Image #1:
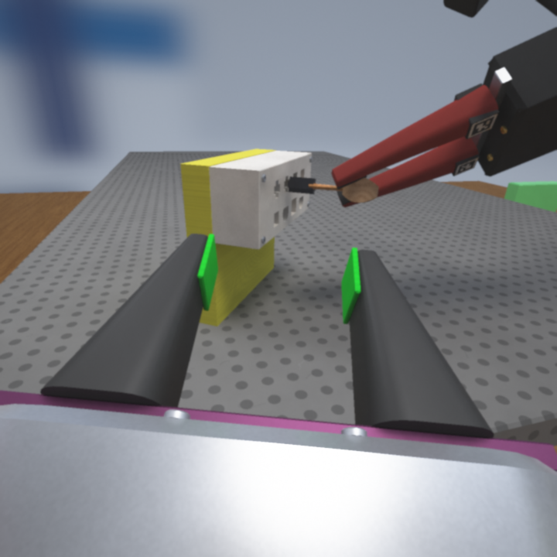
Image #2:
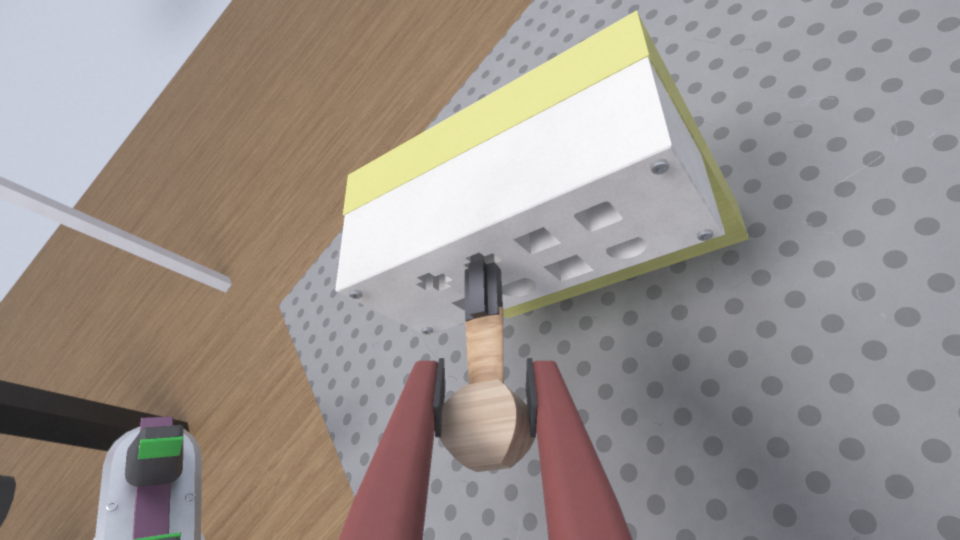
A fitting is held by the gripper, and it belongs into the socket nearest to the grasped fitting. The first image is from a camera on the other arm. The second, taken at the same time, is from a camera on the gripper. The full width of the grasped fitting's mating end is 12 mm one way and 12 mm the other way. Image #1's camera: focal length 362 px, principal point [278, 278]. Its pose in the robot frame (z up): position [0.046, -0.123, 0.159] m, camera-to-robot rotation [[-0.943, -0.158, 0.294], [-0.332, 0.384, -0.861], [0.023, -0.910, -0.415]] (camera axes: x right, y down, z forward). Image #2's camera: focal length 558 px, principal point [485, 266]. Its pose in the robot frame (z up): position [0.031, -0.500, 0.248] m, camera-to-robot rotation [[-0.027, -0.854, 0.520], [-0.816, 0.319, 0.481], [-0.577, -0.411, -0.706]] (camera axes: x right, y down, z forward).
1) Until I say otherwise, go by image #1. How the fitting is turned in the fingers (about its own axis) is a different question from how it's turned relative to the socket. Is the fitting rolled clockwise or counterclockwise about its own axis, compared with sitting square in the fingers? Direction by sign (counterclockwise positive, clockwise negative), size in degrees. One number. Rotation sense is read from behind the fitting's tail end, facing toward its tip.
+23

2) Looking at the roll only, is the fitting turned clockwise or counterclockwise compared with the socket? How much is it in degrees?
12 degrees clockwise

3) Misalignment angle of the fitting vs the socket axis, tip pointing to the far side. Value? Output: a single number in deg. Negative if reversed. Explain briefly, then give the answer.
If it were straight, the fitting would be seen about 73° from end-on
It's seen about 73° from end-on
Its tail end leans 73 - 73 = 0°
Final answer: 0
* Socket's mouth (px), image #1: [286, 184]
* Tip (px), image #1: [289, 184]
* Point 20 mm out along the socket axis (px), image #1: [310, 186]
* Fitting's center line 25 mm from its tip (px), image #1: [320, 187]
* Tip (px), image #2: [482, 268]
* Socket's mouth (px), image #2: [482, 262]
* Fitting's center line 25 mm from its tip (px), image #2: [484, 333]
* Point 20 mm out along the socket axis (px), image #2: [484, 312]
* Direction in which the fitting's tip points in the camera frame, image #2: [-0.03, -0.85, 0.52]
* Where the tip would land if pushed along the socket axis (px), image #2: [482, 262]
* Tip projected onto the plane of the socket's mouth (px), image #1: [286, 184]
